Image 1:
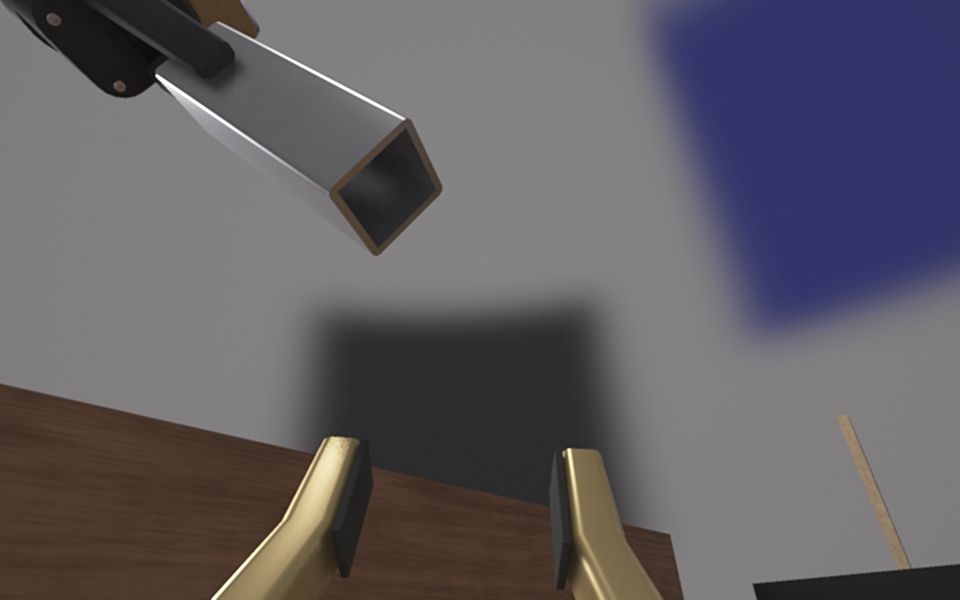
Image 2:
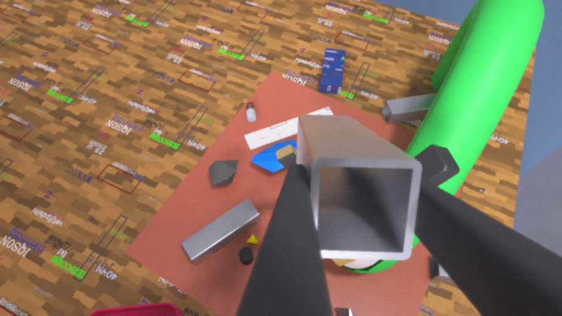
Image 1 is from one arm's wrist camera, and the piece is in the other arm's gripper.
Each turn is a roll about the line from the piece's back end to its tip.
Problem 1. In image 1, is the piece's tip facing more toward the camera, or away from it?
toward
